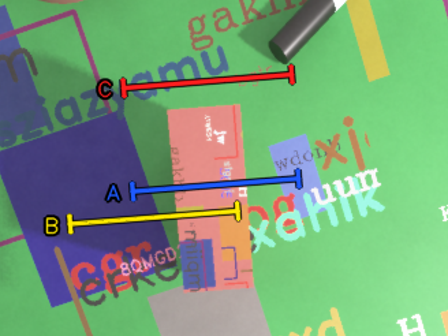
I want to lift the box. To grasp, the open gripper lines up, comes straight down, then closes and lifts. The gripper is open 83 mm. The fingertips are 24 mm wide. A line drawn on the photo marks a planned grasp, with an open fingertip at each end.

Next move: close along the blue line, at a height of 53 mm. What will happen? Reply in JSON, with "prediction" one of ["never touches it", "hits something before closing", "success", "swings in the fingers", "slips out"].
{"prediction": "success"}
